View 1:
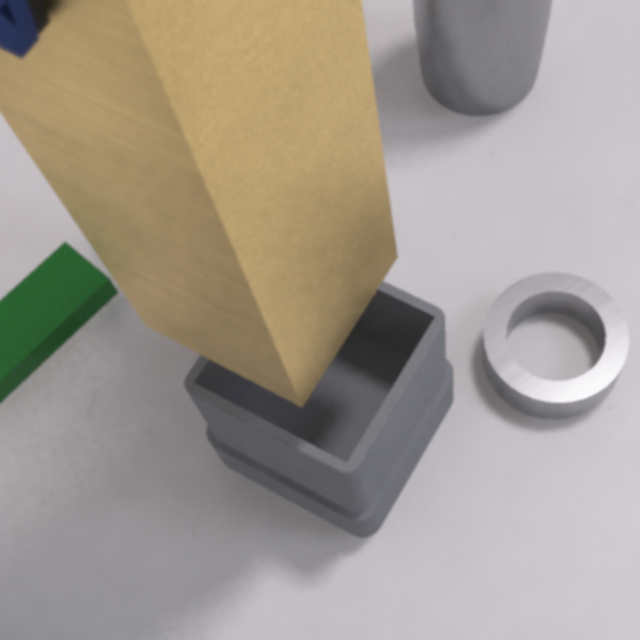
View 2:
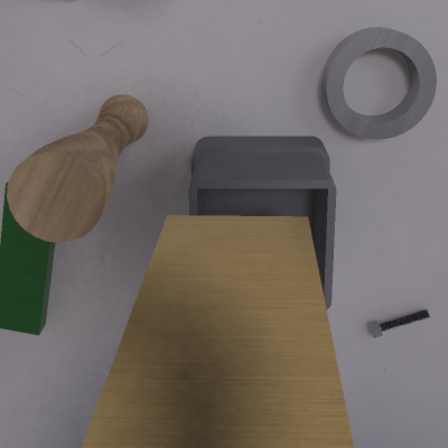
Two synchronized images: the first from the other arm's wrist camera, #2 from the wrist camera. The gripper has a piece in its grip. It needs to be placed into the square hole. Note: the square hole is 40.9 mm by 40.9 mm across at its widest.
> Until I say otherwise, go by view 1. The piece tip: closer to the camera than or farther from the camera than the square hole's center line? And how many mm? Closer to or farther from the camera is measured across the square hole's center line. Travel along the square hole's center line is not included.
Farther, 6 mm
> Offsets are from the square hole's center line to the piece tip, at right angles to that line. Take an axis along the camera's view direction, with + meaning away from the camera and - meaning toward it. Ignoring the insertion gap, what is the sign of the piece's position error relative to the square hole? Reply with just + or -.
+
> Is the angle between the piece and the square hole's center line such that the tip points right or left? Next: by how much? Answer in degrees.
Right, 1 degree
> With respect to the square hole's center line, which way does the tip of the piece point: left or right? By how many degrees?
Right, 1 degree
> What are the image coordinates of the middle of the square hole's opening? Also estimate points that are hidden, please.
(315, 349)
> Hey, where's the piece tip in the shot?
(272, 291)
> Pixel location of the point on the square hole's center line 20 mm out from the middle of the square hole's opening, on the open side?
(303, 309)
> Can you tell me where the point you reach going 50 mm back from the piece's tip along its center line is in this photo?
(216, 149)
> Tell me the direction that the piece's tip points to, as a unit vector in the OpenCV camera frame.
[0.07, 0.36, 0.93]
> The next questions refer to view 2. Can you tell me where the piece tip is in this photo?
(237, 278)
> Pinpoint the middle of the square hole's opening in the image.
(262, 248)
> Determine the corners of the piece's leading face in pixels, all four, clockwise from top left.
(167, 215), (308, 216), (303, 338), (172, 336)
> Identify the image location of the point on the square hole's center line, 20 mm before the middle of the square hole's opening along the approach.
(263, 277)
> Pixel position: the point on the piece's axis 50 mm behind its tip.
(230, 390)
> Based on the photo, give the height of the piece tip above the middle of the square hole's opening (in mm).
21 mm
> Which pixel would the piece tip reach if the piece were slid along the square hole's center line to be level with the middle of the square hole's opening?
(238, 248)
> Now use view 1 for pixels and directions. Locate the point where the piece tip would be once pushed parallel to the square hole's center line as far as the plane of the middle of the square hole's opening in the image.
(287, 334)
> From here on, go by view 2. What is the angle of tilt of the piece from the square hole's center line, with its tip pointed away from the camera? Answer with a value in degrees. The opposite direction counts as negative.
-1
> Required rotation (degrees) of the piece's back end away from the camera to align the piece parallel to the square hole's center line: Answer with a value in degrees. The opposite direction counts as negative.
-1
